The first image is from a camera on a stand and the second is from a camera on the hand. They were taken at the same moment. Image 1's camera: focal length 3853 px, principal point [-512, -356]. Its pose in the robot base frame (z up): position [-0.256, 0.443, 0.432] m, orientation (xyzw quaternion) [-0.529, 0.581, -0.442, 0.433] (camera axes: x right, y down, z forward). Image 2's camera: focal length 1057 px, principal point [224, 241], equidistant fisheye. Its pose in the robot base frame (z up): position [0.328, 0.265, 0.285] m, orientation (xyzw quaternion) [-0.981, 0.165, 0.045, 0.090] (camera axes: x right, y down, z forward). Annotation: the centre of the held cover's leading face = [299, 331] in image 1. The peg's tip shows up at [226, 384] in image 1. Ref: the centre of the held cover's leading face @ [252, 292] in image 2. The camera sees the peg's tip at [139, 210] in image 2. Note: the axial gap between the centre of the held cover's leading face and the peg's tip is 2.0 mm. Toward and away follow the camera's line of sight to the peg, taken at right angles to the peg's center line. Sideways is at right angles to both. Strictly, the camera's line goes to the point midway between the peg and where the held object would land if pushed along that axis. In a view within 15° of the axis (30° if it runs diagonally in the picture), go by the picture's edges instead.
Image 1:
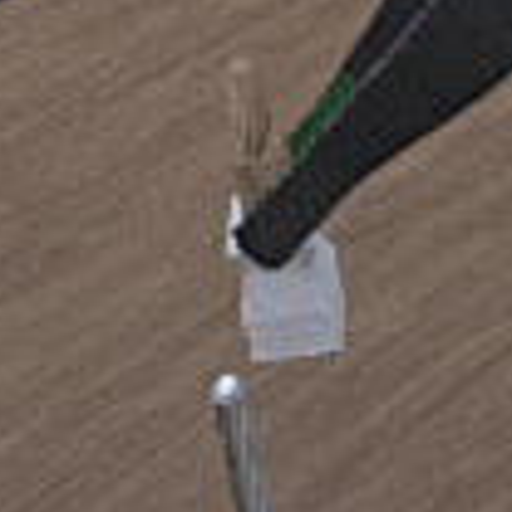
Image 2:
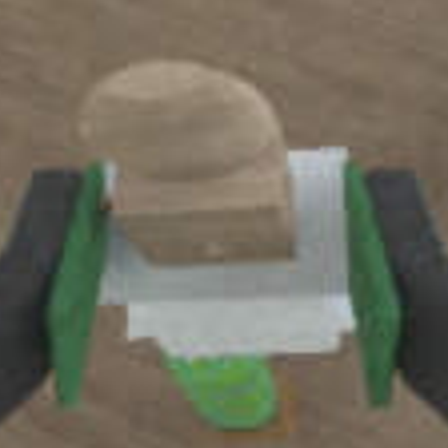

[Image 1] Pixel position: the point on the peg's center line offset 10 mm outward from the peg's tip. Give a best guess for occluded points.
[214, 328]

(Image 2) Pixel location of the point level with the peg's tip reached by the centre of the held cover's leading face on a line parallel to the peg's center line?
[253, 297]

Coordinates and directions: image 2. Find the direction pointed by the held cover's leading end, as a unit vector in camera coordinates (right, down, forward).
[0.17, 0.36, 0.92]

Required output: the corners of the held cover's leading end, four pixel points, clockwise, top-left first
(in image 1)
[257, 311], [345, 300], [342, 352], [252, 363]

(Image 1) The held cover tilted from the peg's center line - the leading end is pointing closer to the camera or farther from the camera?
farther

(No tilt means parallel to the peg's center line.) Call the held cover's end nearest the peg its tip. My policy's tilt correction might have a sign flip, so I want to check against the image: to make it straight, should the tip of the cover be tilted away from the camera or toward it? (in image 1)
The tip should be tilted toward the camera.

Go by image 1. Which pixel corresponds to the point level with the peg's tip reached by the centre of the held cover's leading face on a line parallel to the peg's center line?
[301, 342]

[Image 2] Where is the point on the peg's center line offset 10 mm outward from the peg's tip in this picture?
[122, 175]

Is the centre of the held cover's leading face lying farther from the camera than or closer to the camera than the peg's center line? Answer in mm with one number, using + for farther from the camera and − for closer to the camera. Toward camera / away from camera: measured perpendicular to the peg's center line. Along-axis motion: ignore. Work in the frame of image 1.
12

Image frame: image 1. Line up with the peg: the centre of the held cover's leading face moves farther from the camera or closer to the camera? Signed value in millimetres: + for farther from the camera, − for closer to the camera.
-12

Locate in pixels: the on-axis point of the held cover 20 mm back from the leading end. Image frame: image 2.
[222, 226]

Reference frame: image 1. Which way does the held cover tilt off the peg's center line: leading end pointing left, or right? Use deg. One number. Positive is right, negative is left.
1

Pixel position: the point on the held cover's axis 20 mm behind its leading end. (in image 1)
[274, 221]

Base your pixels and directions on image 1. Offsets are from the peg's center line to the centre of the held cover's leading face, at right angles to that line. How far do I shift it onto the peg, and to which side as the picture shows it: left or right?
13 mm to the left

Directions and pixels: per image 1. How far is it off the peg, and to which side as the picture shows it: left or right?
13 mm to the right

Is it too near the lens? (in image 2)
Yes

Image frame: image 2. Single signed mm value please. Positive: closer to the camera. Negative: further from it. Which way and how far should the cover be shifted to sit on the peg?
-16

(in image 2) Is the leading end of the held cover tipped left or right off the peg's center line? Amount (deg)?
2° right

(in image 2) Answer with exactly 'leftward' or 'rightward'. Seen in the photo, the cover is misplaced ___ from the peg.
rightward
